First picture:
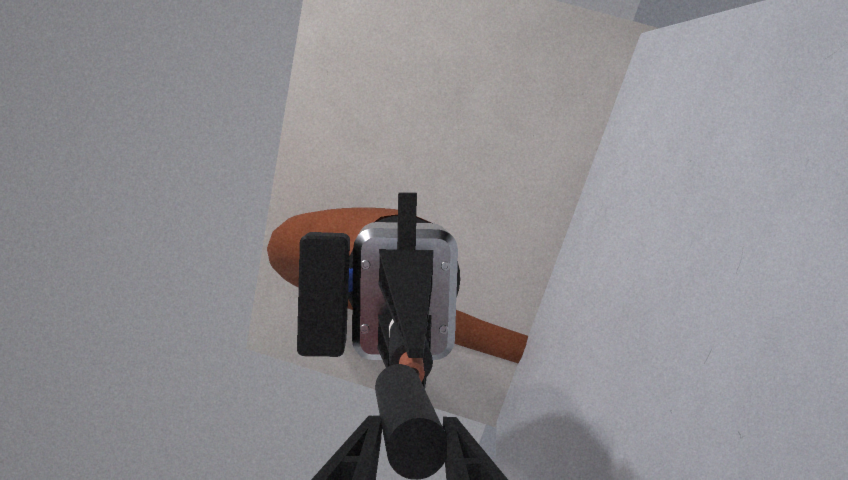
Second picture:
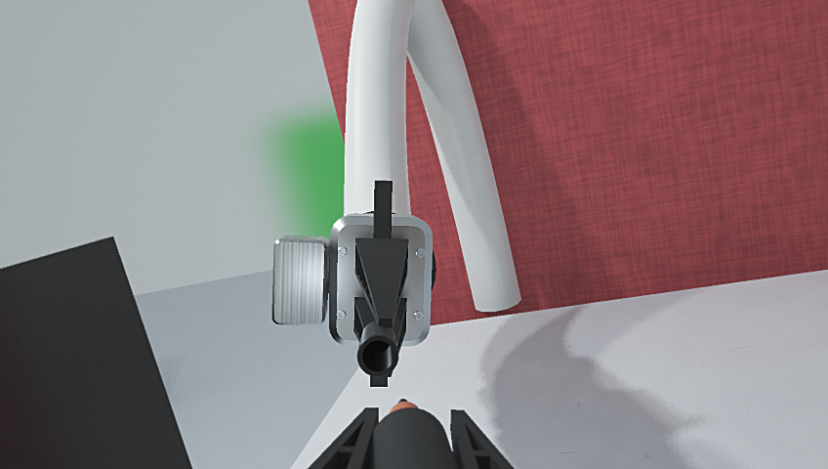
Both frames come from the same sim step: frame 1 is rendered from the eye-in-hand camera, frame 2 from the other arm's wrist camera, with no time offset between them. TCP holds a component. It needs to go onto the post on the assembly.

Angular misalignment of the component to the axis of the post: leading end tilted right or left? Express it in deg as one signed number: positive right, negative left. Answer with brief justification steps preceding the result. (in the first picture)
Leading end at (397,386)
30 mm back along its center line: (413,435)
If it were straight, that would be at (400,434)
The difference has a component of 13.2 px right
At about 5.19 px/mm, that's 13.2 / 5.19 = 2.5 mm
Its tail end leans asin(2.5 / 30) = 5° that way, so its leading end points left
Answer: -5

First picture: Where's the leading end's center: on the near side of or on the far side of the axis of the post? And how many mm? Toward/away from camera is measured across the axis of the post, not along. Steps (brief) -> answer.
The first picture: leading end at (397,386), post at (414,382)
The second picture: leading end at (378,356), post at (403,403)
Let g be the gap along the axis, d the offset away from the first picture's camera, and s the offset to the right in the first picture
s ≈ -4.4 mm
In the first picture it looks 0.2 mm out along the axis: 0.3 g + 0.95 d + 0.04 s = 0.2
In the second picture it looks 13.2 mm out along the axis: 0.34 g - 0.27 d - 0.9 s = 13.2
Solving: g = 22.0 mm, d = -6.5 mm
Answer: 6.5 mm to the near side
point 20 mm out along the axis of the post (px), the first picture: (417,406)
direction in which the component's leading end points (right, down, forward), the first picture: [-0.15, -0.04, 0.99]
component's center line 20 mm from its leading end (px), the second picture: (378,344)
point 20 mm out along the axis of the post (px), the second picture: (399,377)
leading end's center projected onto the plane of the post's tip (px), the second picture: (378,381)
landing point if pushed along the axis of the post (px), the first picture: (396,362)
